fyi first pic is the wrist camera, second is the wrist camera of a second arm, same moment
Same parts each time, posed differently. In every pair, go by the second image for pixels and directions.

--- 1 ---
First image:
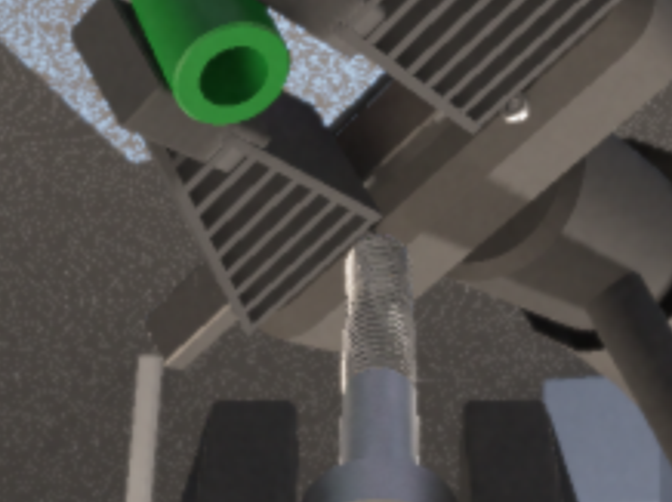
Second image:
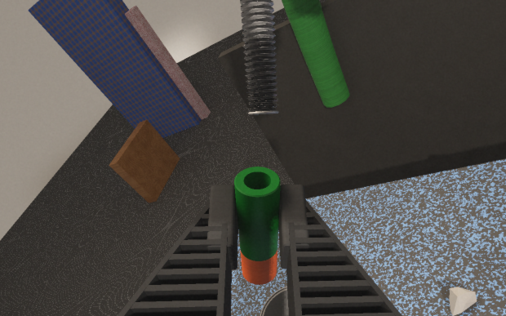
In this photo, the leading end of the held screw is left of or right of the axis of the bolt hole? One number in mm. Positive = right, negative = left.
2.1

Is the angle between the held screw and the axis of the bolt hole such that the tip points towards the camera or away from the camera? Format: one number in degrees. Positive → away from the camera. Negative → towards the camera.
-30
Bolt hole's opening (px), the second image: (257, 180)
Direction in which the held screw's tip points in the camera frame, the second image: [0.05, 0.94, 0.34]
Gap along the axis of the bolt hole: 29.7 mm

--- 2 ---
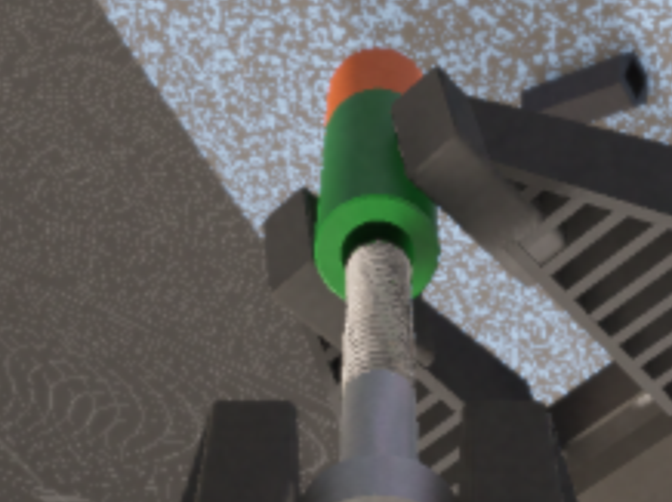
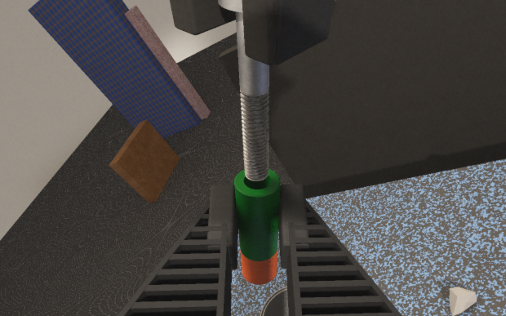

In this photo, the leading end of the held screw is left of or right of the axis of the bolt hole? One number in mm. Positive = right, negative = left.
-0.2

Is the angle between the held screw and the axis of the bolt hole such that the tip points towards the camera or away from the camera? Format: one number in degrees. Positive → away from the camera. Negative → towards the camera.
0
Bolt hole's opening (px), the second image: (257, 180)
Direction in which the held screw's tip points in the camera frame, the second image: [-0.03, 0.64, 0.77]
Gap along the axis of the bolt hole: 3.0 mm

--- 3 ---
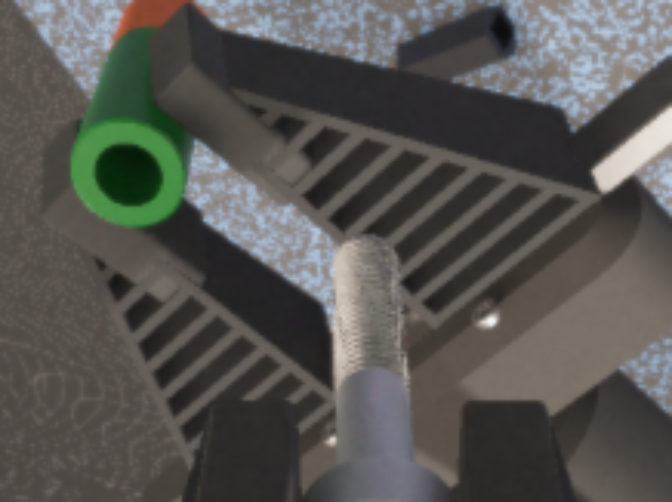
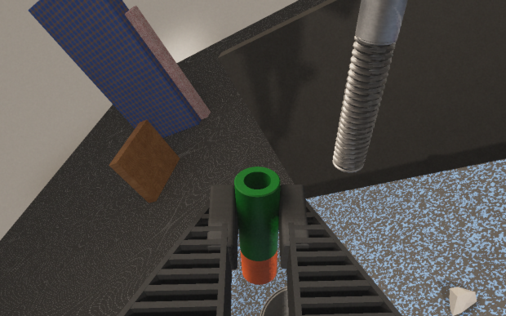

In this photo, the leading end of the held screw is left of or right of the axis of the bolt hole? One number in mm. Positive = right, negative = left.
25.4

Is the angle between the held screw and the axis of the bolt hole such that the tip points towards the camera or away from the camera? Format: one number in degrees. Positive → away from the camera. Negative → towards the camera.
0
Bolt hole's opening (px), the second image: (257, 180)
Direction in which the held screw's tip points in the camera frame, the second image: [-0.03, 0.64, 0.77]
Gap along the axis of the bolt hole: 23.4 mm

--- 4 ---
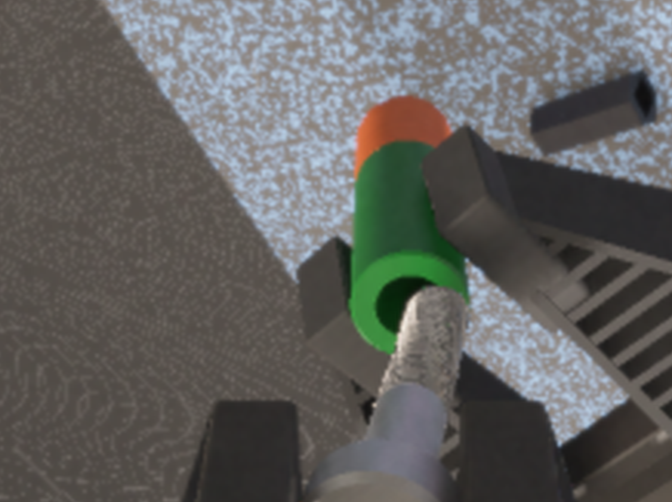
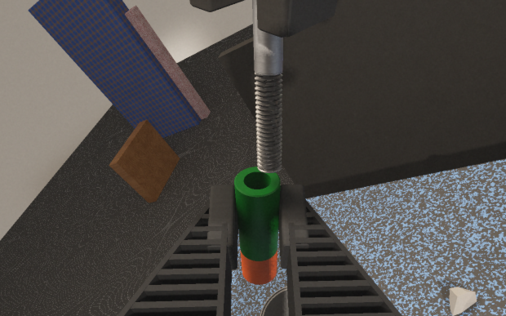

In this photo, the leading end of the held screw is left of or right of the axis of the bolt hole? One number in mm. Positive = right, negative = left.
4.0

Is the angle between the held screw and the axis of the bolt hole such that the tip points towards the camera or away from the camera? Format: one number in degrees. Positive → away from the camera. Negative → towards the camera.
-12
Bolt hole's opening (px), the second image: (257, 180)
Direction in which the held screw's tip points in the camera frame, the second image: [-0.01, 0.78, 0.62]
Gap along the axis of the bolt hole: 5.6 mm

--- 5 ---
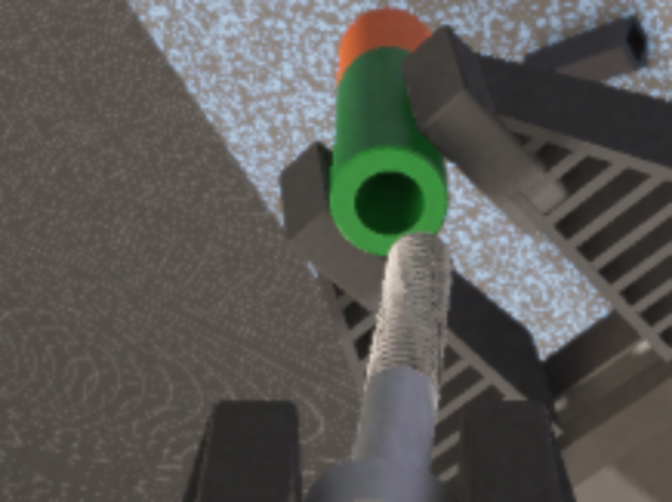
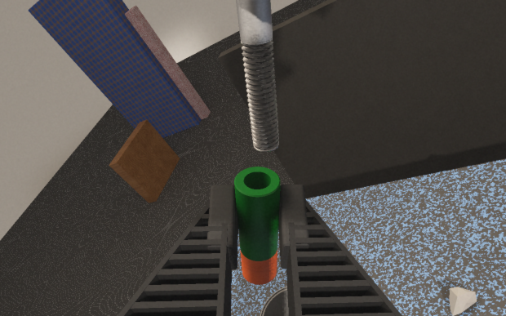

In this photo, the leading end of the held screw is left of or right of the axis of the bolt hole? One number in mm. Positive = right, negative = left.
3.0

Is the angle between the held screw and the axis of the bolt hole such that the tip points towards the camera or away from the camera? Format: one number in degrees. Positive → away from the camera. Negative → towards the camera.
-3
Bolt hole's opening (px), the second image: (257, 180)
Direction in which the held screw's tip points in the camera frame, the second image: [0.06, 0.68, 0.73]
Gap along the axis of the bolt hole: 15.3 mm
